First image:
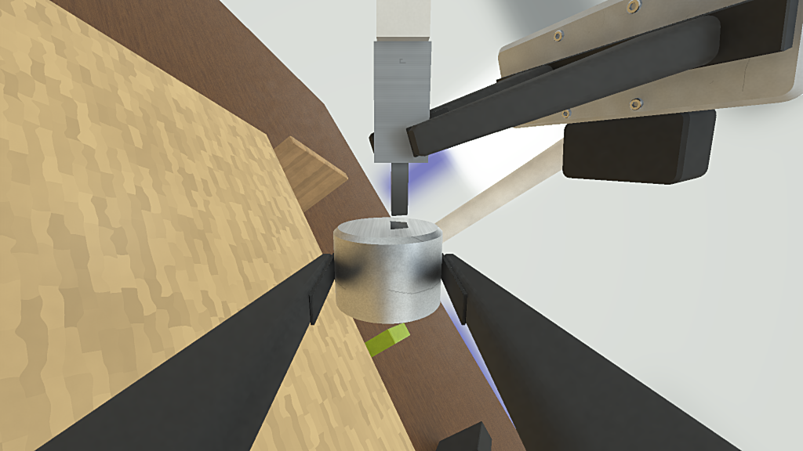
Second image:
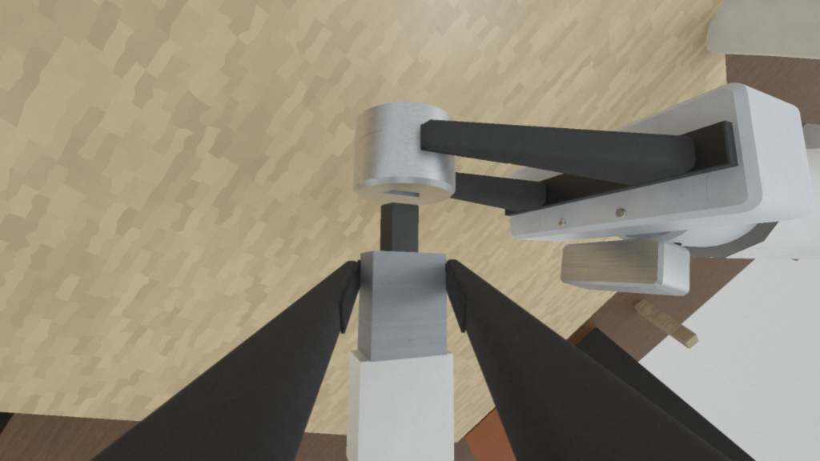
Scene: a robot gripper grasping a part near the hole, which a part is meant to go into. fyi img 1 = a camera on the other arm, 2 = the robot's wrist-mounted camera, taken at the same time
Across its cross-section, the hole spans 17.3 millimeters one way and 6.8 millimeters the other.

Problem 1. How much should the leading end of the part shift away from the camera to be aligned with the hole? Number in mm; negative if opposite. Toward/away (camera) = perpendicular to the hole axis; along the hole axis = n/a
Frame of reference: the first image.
-0.1
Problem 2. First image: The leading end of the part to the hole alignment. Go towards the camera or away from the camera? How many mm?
0.1 mm towards
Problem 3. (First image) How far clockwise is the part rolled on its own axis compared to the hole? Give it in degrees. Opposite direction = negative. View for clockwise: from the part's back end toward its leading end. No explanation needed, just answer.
0
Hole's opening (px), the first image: [399, 224]
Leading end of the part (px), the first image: [398, 212]
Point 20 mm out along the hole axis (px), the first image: [399, 174]
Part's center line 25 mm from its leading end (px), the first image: [399, 147]
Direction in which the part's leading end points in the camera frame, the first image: [0.00, 0.98, 0.20]
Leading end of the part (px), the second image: [402, 205]
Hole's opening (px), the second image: [403, 193]
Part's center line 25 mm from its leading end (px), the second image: [402, 267]
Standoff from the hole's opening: 4.9 mm
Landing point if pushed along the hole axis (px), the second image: [403, 193]
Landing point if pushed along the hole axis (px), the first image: [398, 224]
